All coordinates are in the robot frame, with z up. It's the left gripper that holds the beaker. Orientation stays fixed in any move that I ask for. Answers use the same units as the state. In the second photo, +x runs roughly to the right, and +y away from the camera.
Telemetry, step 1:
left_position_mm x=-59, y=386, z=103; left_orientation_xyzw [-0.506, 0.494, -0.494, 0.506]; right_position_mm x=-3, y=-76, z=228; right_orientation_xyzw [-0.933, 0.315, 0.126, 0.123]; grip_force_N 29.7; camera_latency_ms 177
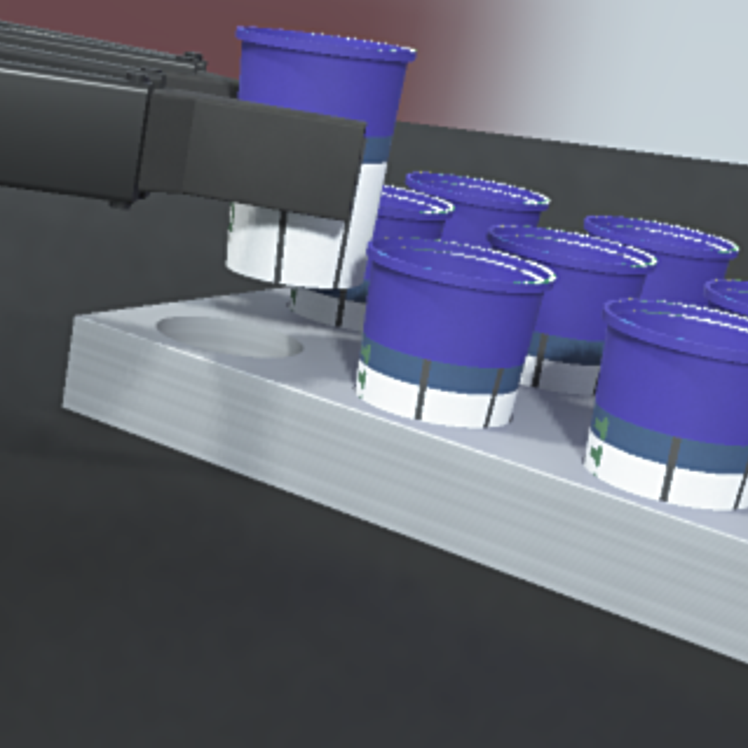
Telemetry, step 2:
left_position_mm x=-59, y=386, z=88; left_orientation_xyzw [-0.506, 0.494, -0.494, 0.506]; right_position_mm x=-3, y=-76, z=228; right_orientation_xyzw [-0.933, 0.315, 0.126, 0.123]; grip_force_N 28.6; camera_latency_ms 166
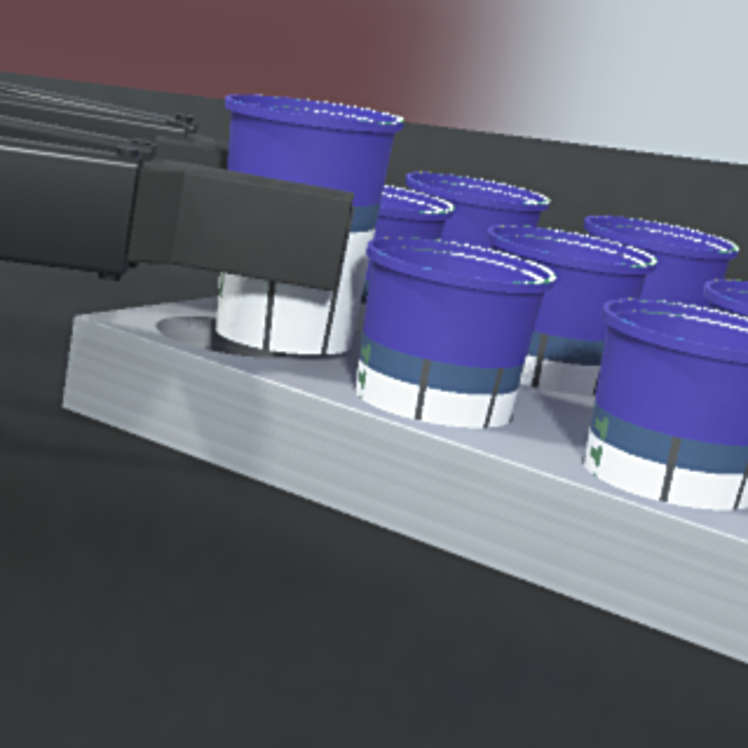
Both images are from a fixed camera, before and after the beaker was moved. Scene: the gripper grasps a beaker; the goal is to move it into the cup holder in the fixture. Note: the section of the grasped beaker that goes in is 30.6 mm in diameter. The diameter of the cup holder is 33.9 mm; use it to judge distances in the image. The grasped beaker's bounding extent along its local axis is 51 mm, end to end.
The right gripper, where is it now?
x=-3, y=-76, z=228
